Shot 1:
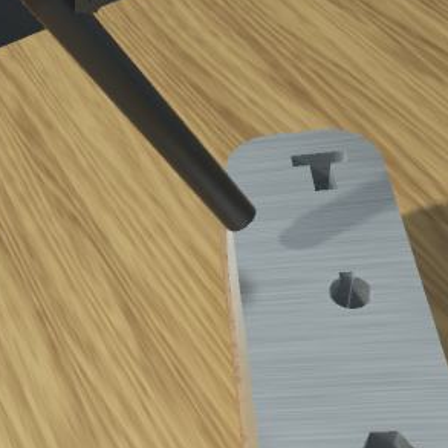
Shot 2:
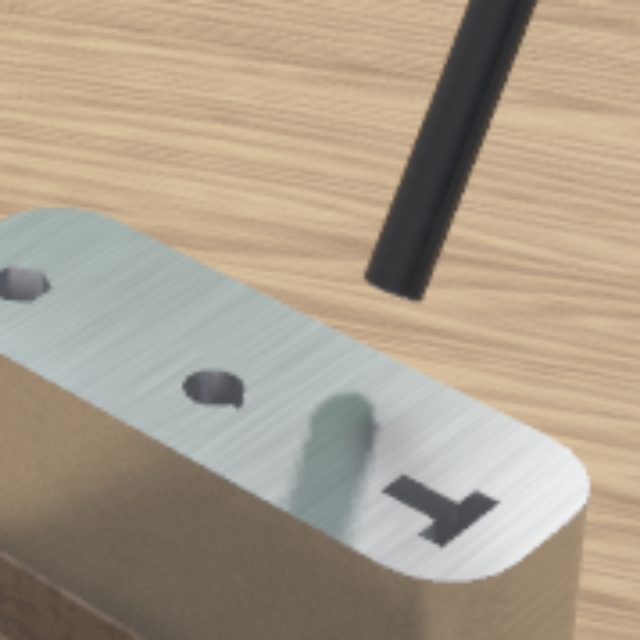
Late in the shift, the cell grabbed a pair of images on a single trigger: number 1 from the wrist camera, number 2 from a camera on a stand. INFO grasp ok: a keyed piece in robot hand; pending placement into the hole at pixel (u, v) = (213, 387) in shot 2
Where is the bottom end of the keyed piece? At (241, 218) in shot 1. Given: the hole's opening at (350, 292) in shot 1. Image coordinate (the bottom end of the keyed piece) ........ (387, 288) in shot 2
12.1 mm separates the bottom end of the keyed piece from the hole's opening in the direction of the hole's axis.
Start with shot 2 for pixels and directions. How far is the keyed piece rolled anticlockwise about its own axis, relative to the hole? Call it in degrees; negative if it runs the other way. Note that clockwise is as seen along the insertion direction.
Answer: 3
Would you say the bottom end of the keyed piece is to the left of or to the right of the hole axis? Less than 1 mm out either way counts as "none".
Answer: right
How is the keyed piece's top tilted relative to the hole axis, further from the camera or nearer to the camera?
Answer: further
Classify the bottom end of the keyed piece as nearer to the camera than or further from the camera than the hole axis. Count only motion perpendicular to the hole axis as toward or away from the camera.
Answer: further
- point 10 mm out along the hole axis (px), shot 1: (355, 262)
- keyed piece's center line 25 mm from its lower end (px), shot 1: (179, 146)
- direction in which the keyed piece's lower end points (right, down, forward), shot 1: [0.63, 0.53, 0.57]
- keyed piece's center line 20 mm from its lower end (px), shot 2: (438, 156)
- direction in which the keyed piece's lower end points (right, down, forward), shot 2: [-0.34, 0.94, 0.10]
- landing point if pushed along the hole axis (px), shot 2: (383, 360)
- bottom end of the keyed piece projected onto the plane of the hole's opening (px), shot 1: (241, 253)
